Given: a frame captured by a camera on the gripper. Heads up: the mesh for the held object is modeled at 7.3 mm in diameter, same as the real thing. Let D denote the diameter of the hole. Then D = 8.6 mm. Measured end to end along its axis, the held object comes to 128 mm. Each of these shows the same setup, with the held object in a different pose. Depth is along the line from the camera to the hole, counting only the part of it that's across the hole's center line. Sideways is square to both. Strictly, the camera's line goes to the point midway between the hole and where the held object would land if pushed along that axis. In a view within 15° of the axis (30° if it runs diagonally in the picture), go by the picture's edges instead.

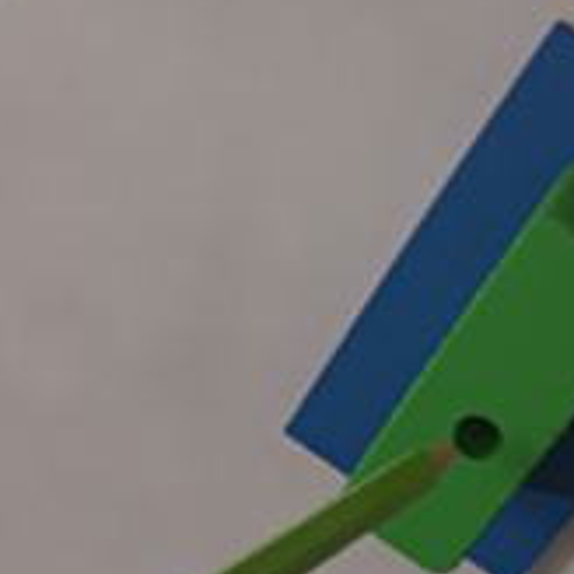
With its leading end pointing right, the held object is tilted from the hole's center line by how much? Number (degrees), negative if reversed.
16
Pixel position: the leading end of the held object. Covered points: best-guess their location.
(461,443)
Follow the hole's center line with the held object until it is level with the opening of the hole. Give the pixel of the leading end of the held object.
(474,421)

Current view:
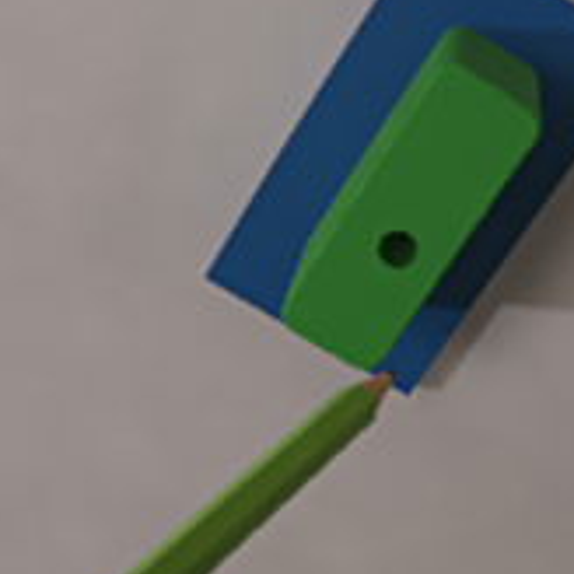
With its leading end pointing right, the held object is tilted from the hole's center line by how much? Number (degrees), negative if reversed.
21
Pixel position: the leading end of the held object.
(395,371)
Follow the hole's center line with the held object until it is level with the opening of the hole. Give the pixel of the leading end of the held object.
(419,230)

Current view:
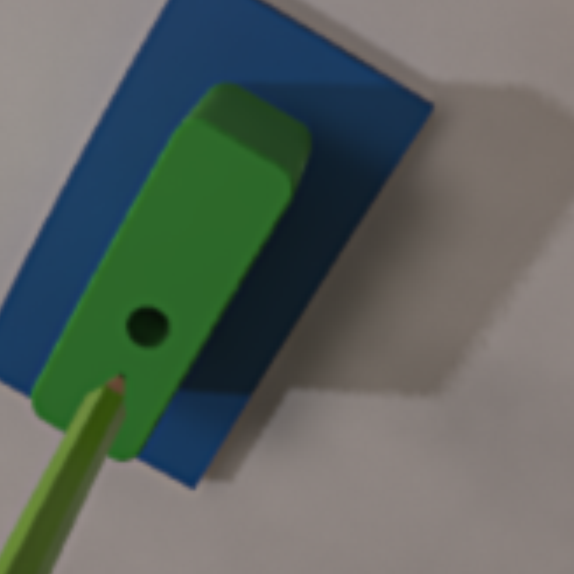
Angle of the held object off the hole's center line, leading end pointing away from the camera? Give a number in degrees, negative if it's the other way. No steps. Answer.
0
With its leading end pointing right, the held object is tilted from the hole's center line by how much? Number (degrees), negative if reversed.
0
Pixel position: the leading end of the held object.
(122,375)
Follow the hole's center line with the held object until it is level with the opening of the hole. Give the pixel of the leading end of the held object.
(148,327)

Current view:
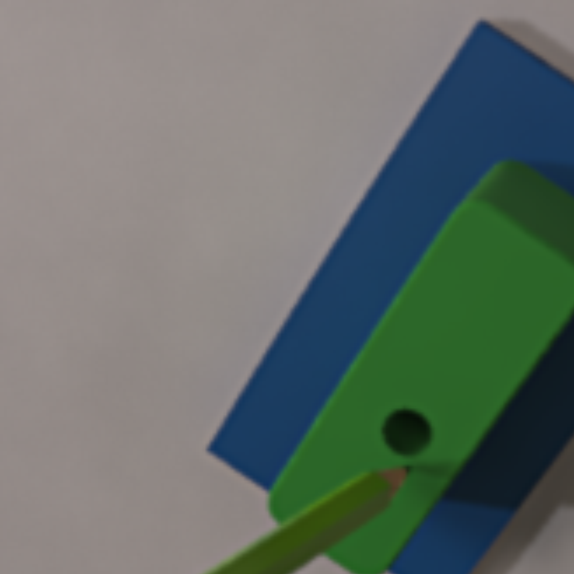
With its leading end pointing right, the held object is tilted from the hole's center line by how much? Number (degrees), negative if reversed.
14
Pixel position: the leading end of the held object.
(409,467)
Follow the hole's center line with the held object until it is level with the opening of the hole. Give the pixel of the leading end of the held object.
(409,467)

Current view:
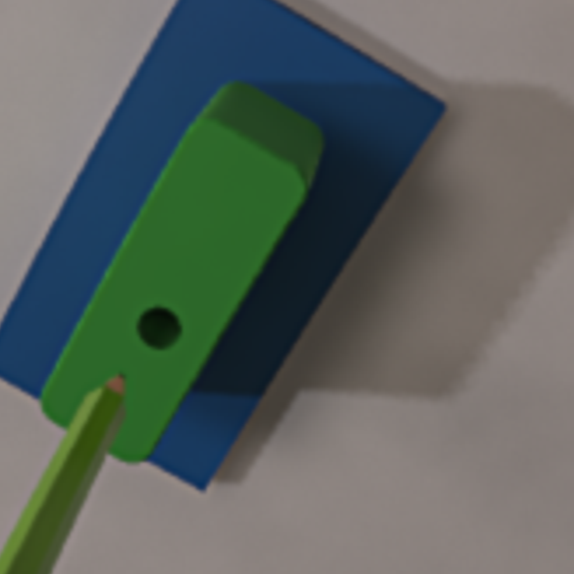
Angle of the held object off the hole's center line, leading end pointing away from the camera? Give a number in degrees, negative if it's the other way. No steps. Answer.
0
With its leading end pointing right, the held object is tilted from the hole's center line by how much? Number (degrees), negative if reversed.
0
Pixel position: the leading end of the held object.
(122,375)
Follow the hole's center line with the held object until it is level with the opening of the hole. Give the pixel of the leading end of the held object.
(145,331)

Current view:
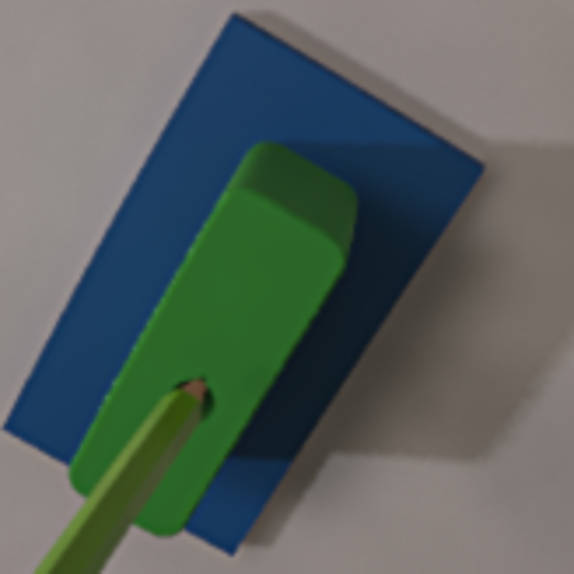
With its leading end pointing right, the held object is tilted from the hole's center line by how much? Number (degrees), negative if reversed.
7
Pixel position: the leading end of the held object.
(203,378)
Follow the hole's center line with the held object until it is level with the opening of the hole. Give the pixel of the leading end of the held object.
(212,355)

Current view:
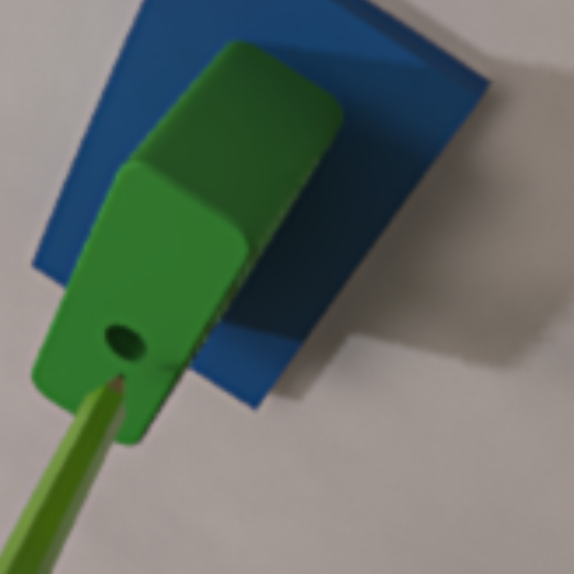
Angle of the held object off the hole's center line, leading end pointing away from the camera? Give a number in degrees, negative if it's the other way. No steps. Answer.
29
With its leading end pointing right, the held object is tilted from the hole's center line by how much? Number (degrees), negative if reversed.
-3
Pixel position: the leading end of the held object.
(122,375)
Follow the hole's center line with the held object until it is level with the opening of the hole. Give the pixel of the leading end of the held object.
(132,360)

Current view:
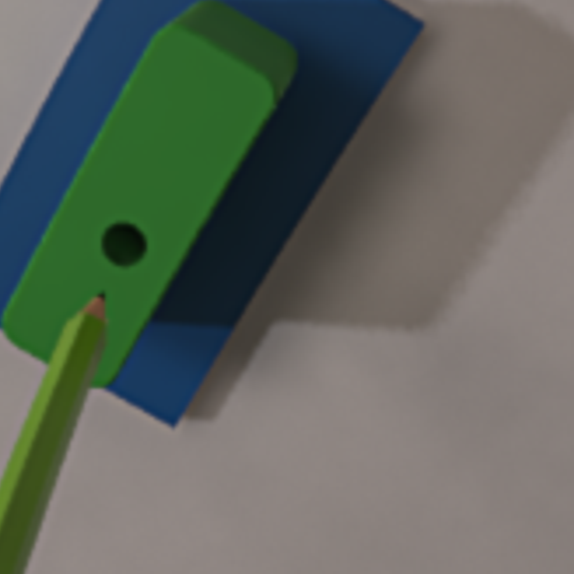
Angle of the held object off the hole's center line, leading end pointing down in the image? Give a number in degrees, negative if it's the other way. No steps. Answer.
-8
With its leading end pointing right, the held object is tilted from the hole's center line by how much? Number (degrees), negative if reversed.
-1
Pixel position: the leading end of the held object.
(102,294)
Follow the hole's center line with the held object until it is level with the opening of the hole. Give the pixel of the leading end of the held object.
(125,259)
